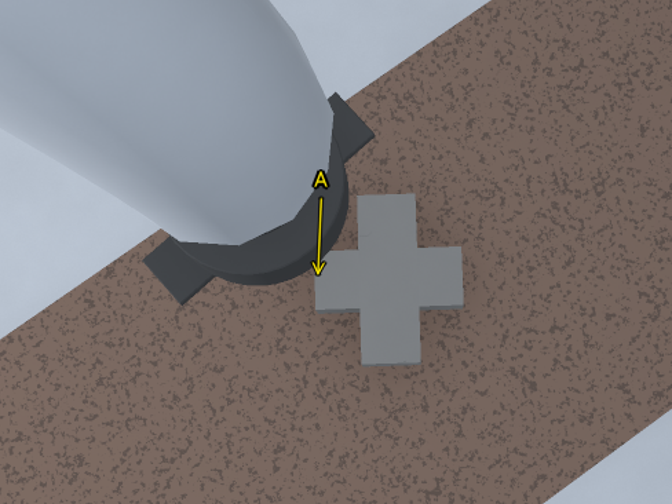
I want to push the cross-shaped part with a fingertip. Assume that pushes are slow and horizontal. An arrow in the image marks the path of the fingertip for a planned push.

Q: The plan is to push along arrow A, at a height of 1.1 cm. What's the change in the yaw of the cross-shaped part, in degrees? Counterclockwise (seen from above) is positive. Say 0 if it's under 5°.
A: 17
